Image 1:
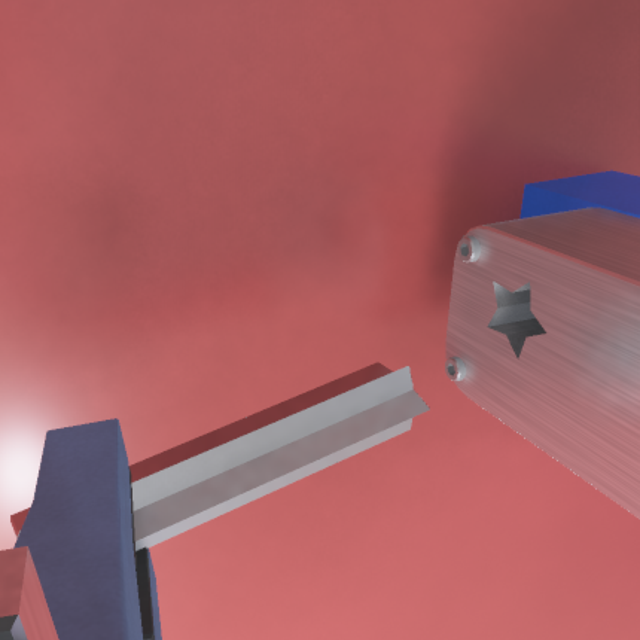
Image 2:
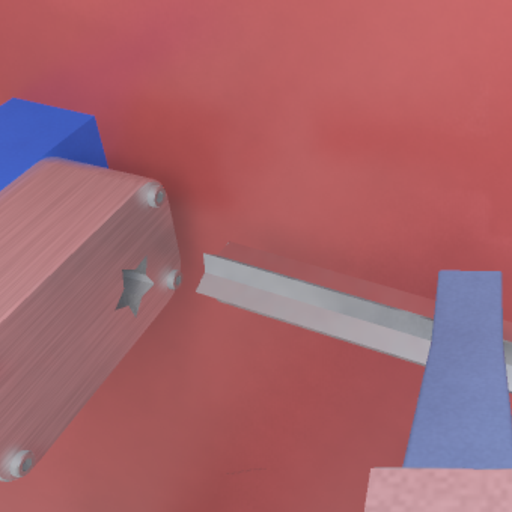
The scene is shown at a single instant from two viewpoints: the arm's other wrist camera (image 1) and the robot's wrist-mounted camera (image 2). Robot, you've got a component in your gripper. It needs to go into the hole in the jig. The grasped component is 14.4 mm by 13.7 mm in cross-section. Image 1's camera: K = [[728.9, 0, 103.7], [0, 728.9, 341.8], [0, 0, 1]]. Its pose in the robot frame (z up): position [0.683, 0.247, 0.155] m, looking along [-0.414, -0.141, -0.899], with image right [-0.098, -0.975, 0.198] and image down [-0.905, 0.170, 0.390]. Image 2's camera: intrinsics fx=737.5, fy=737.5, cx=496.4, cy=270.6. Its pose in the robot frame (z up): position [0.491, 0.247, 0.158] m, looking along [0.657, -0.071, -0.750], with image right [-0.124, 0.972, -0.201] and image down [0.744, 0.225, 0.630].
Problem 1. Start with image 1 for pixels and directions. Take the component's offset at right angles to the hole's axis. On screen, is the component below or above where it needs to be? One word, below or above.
below
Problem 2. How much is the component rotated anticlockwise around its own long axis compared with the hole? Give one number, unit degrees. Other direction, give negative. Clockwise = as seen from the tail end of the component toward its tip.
0
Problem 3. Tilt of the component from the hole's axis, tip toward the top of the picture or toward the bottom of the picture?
Up
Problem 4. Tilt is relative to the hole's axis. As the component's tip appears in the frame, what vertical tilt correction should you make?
Tip tilted down
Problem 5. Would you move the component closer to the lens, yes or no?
Yes
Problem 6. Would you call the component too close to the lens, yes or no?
No
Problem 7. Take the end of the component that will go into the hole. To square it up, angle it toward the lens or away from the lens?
Toward the lens
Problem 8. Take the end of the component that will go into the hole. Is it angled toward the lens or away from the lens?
Away from the lens
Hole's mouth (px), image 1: (514, 316)
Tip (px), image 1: (402, 392)
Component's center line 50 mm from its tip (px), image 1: (174, 491)
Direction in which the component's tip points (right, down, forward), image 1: [0.91, -0.33, 0.25]
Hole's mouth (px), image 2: (135, 287)
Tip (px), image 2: (215, 271)
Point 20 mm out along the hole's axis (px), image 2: (213, 306)
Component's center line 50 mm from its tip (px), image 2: (410, 330)
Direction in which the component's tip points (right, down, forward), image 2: [-0.93, -0.25, 0.27]
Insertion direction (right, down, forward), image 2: [-0.97, -0.22, 0.07]
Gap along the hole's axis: 22.3 mm
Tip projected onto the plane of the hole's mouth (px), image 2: (125, 249)
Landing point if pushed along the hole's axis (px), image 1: (506, 372)
